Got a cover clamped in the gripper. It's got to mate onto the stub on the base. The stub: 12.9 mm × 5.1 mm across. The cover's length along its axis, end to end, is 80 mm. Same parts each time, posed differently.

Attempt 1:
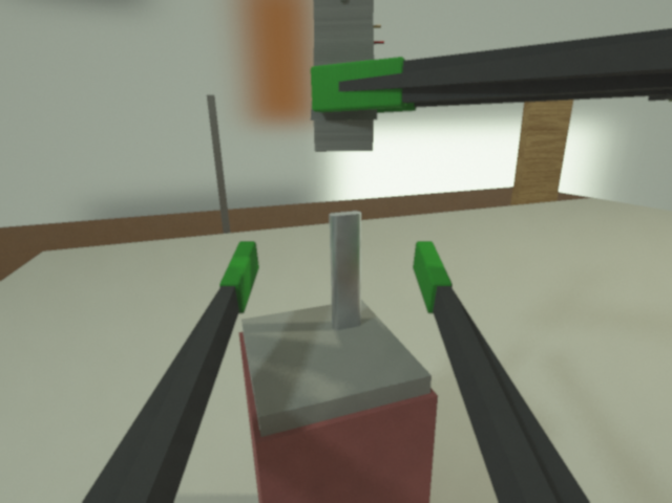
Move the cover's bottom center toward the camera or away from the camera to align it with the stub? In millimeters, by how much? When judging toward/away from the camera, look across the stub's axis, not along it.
0 mm
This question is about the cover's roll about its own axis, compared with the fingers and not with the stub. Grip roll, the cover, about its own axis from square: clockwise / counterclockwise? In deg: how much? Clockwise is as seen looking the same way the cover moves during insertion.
17 degrees counterclockwise
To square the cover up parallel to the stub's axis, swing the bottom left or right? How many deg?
1 degree right
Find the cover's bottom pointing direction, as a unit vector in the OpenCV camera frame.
[0.01, 0.94, 0.34]
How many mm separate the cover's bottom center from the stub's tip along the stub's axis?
24 mm

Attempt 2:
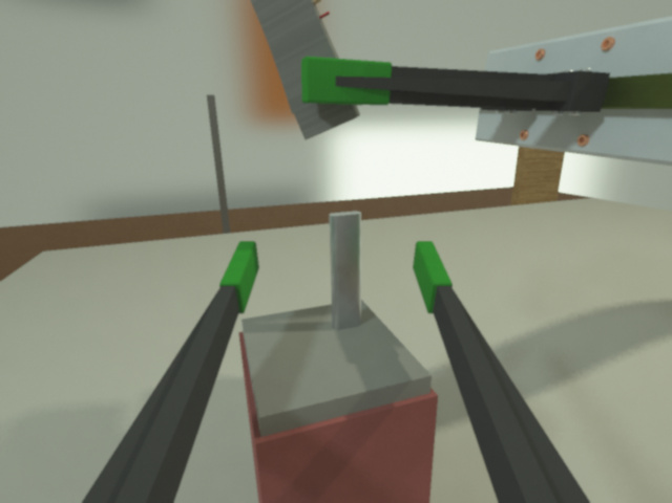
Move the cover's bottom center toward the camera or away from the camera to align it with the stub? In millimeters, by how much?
7 mm toward
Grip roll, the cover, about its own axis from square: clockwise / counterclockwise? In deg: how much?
29 degrees clockwise
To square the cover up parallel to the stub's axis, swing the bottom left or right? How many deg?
21 degrees left
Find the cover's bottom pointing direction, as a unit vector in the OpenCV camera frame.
[0.38, 0.87, 0.32]
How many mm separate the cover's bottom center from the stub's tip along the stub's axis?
32 mm
